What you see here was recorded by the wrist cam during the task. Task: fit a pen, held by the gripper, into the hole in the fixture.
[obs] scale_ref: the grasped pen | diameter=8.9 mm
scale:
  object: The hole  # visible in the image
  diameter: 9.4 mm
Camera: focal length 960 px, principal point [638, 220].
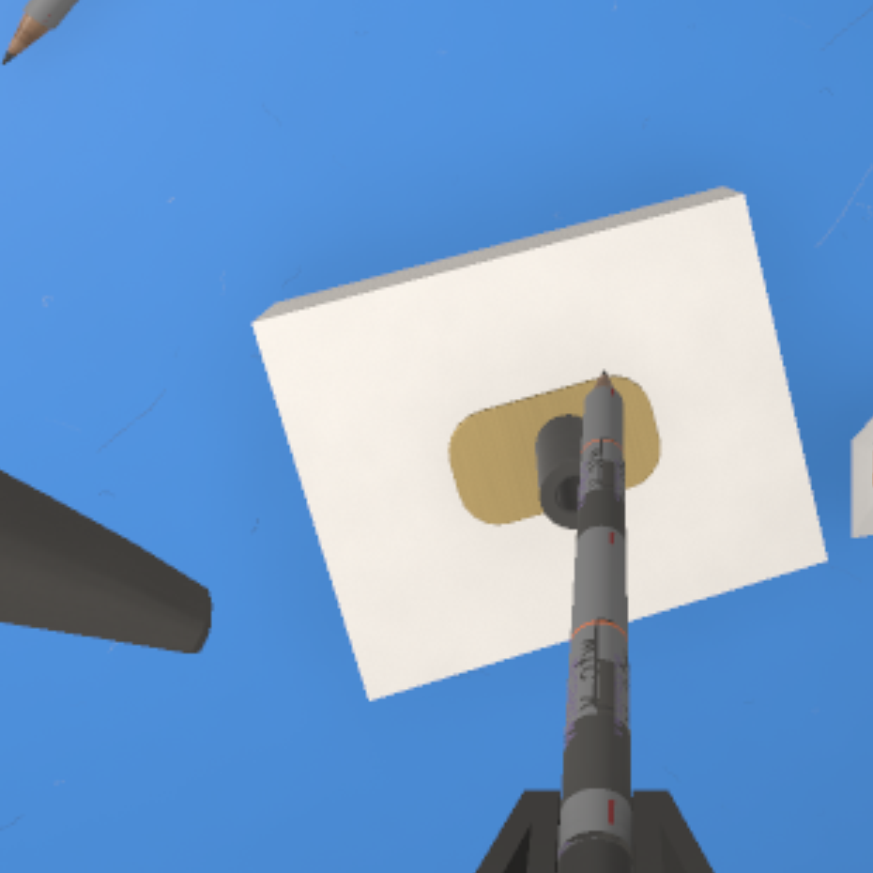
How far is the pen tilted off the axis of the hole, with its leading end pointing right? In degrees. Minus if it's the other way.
+9
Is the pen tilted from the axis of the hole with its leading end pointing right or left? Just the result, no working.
Right
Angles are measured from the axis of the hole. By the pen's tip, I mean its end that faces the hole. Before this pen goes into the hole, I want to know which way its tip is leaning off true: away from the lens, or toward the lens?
Toward the lens
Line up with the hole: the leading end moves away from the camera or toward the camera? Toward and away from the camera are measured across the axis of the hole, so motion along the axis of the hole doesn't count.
Away
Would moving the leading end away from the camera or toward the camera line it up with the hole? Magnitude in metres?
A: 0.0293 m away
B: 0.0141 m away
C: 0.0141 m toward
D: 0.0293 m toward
A
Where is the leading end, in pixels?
[604, 372]
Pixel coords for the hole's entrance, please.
[576, 494]
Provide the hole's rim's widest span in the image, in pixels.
38 px
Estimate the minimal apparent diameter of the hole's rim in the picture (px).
36 px
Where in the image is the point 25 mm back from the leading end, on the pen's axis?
[603, 424]
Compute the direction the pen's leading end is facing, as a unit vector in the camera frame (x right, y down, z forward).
[-0.03, -0.31, 0.95]
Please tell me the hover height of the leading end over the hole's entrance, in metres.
0.0029 m
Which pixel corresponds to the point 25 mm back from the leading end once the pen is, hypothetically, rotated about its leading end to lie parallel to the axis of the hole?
[615, 402]
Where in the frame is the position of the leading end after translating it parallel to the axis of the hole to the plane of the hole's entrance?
[603, 369]
